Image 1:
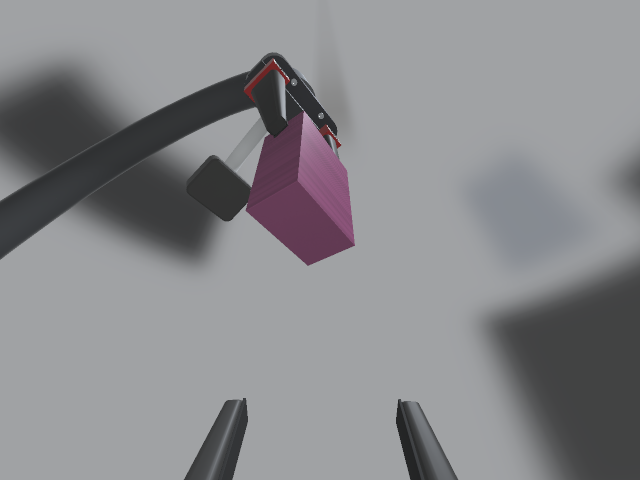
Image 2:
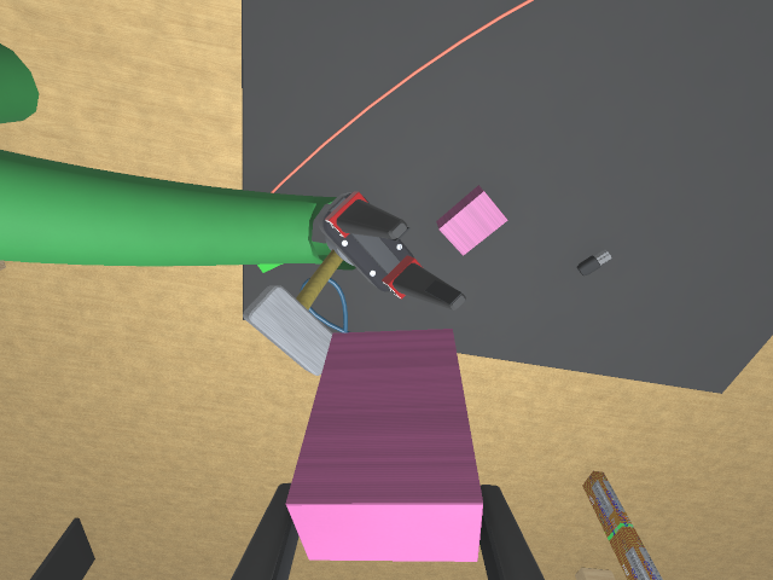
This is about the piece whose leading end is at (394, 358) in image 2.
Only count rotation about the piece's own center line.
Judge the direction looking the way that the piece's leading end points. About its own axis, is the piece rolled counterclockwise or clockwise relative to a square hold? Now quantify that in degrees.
Counterclockwise, 5°
